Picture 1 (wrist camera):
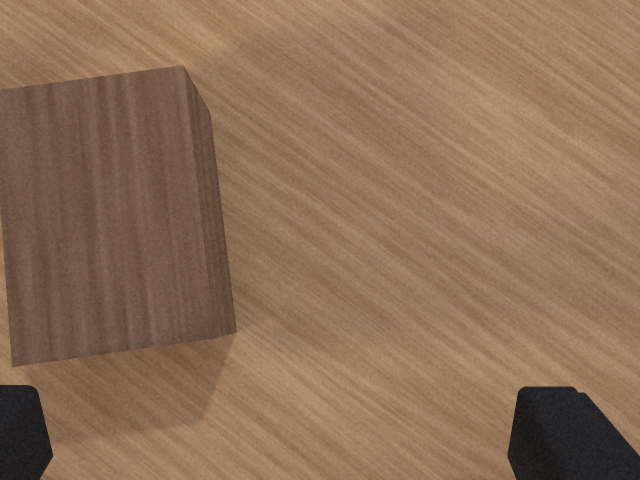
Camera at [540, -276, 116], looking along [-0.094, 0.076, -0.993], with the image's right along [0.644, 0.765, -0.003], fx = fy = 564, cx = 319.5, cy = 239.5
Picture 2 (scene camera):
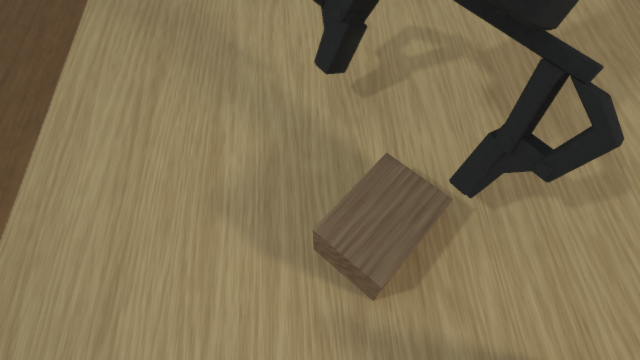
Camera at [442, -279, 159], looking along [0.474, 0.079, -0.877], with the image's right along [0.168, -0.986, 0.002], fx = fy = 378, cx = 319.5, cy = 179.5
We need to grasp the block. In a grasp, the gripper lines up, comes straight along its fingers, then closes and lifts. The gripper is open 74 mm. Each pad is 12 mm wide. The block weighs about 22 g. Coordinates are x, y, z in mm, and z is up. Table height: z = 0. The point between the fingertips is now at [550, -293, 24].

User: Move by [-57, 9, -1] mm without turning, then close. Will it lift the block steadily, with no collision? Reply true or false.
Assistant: true
